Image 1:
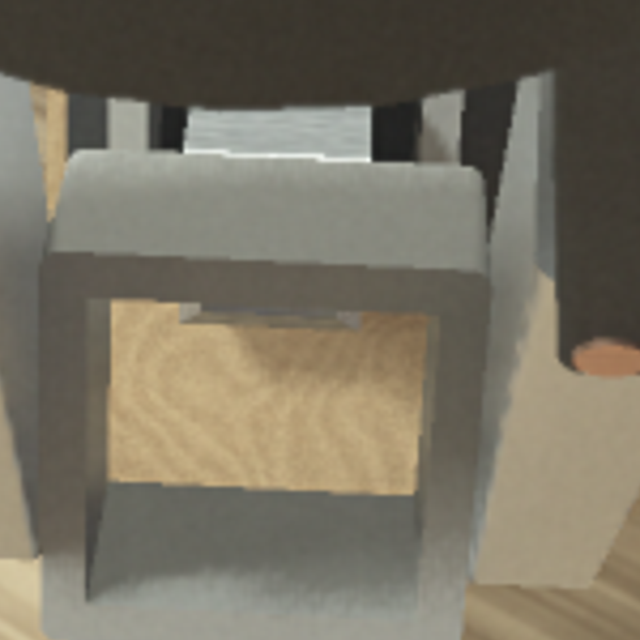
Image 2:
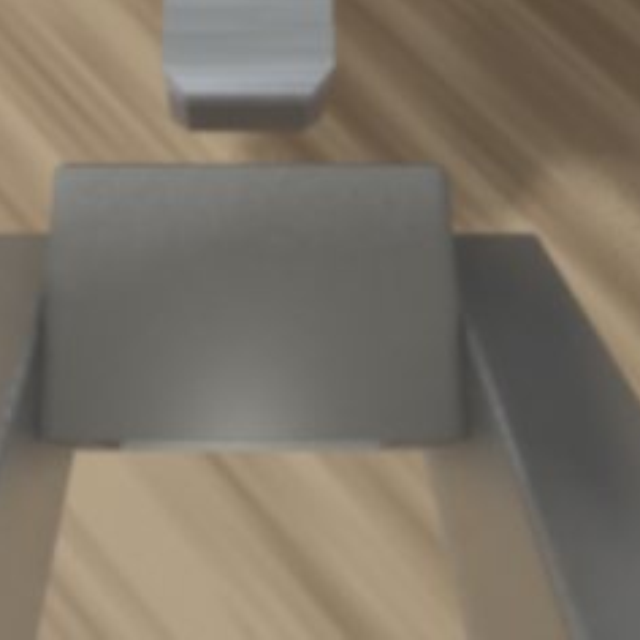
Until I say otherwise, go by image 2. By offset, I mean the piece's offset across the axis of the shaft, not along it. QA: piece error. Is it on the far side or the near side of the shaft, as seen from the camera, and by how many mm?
Far side, 5 mm
